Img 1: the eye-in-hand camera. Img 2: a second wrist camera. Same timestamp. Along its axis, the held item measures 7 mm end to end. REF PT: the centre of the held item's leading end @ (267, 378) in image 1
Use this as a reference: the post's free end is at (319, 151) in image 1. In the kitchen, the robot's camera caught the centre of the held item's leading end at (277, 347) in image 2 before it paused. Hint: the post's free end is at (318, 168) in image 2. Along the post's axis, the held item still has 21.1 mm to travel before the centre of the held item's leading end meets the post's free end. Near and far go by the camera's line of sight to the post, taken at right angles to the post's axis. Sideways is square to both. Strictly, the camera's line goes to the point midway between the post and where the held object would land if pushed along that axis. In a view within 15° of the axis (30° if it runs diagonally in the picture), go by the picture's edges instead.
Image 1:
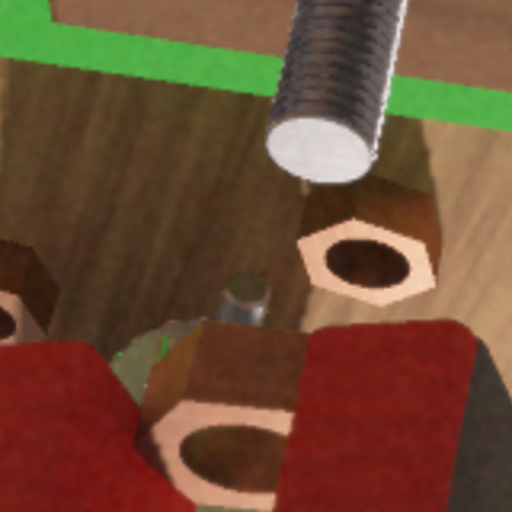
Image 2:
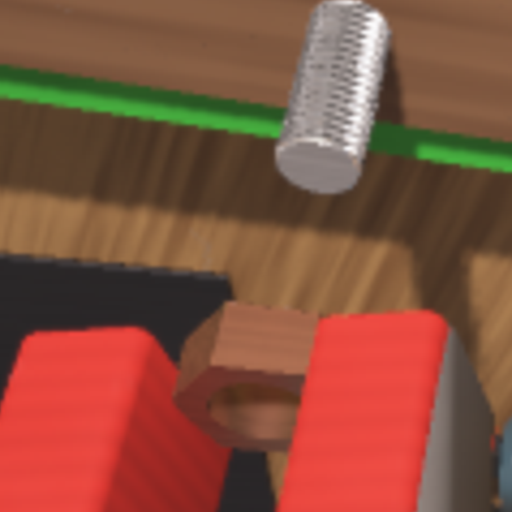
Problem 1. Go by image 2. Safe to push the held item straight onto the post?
Yes. It's lined up and straight, so guide it straight on.
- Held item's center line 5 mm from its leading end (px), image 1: (253, 438)
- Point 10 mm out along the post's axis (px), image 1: (295, 254)
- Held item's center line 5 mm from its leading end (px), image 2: (266, 394)
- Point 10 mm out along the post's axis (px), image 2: (299, 249)
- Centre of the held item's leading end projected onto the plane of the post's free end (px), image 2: (318, 168)
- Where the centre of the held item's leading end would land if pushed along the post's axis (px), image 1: (318, 150)
